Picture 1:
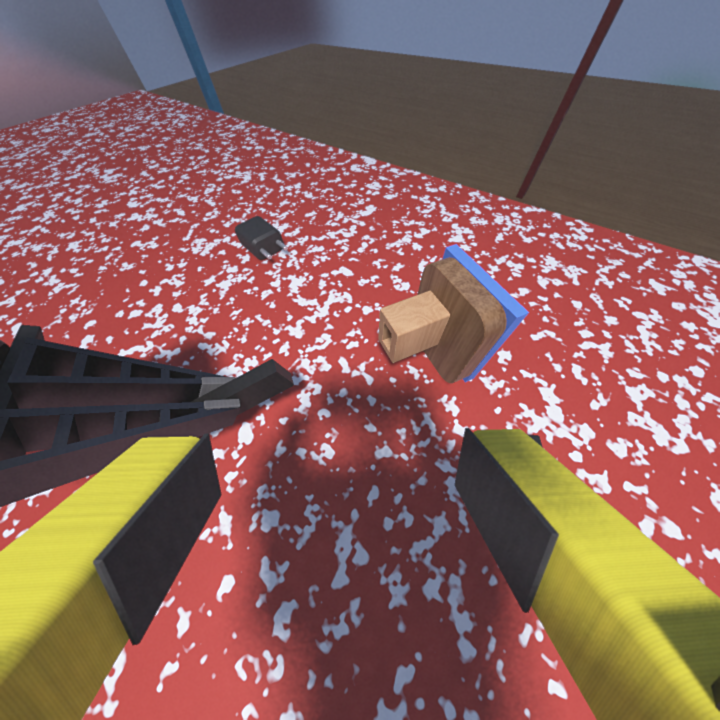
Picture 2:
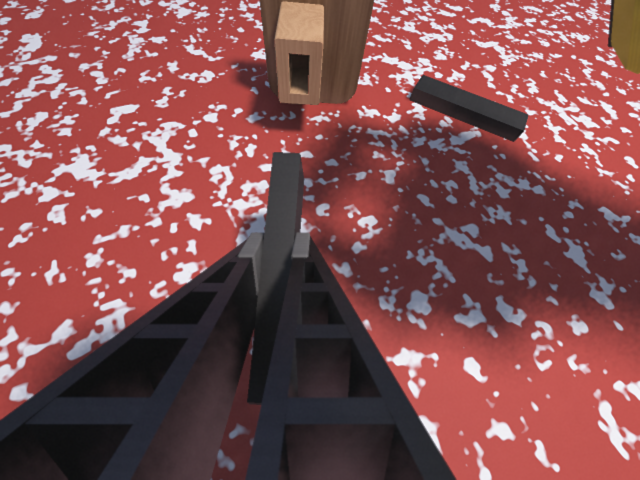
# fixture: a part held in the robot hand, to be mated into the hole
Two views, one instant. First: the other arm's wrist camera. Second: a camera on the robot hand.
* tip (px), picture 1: (284, 372)
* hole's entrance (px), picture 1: (386, 337)
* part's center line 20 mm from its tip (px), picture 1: (253, 388)
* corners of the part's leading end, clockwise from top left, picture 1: (273, 359), (290, 372), (293, 383), (276, 371)
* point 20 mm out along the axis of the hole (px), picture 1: (357, 348)
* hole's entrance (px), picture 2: (299, 75)
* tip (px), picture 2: (290, 165)
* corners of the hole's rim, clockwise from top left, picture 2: (288, 53), (309, 55), (308, 94), (290, 92)
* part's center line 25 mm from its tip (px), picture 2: (284, 229)
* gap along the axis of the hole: 65.3 mm
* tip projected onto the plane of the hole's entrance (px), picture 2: (299, 64)
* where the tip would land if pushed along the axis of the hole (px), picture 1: (387, 332)
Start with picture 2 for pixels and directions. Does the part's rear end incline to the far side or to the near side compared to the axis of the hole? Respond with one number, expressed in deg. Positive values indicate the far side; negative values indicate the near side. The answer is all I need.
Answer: 14.4
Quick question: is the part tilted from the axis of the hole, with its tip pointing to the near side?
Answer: yes
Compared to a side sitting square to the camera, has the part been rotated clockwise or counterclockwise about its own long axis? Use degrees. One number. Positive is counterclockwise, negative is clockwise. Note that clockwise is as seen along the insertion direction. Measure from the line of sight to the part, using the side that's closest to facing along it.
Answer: 9.2
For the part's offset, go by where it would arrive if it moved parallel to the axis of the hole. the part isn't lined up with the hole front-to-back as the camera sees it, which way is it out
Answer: forward, toward the camera
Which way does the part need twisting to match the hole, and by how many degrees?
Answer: Clockwise, 3.9°
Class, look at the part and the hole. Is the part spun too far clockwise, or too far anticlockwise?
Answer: anticlockwise
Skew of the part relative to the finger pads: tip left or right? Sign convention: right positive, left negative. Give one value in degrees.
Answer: 3.0
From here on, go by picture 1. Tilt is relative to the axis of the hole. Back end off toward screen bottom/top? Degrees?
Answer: Toward screen bottom, 6.5°
